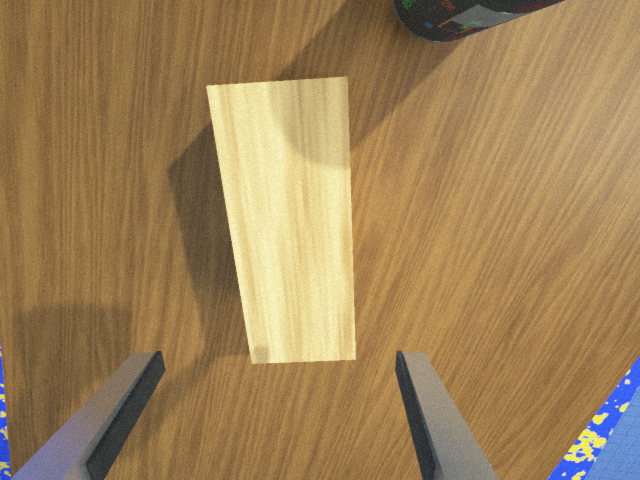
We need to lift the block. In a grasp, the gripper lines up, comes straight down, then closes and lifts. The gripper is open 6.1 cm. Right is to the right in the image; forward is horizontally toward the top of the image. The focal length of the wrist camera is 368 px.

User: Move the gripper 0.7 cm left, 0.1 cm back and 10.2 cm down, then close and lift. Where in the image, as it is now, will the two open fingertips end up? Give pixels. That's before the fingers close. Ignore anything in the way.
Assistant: (229, 228) and (346, 227)

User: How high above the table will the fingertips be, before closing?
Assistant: 3.0 cm

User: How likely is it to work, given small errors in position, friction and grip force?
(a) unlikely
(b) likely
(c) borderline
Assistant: c

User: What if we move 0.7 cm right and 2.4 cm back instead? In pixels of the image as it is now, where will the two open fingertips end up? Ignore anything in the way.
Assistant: (202, 426) and (414, 426)

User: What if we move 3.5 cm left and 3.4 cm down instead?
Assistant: (105, 292) and (278, 292)

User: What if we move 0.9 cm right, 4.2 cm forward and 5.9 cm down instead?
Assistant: (234, 160) and (400, 158)

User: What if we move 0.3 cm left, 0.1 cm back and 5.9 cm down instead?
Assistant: (213, 265) and (361, 265)

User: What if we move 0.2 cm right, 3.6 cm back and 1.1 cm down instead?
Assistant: (202, 425) and (388, 425)

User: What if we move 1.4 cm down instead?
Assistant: (182, 328) and (387, 328)
